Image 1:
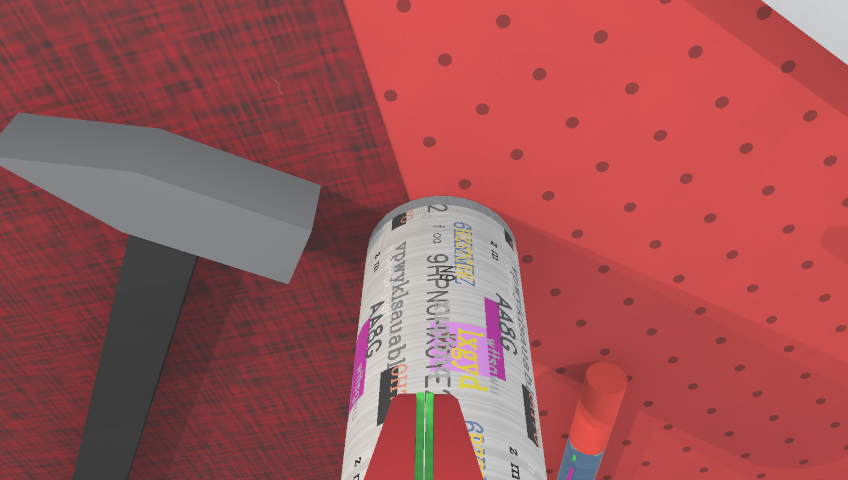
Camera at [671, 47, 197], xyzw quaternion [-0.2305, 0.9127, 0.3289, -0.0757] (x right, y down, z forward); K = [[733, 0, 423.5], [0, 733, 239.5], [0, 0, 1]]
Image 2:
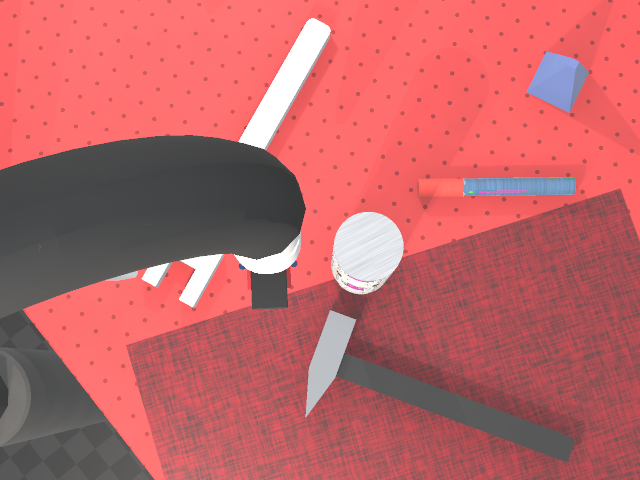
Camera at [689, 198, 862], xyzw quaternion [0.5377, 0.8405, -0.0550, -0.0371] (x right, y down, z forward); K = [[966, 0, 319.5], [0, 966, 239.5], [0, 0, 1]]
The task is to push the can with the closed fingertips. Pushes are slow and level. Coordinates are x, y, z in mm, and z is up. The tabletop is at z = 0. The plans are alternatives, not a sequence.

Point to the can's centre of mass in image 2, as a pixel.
[364, 256]

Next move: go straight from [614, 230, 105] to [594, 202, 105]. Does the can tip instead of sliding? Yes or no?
Yes

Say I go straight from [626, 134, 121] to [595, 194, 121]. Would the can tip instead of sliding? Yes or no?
Yes
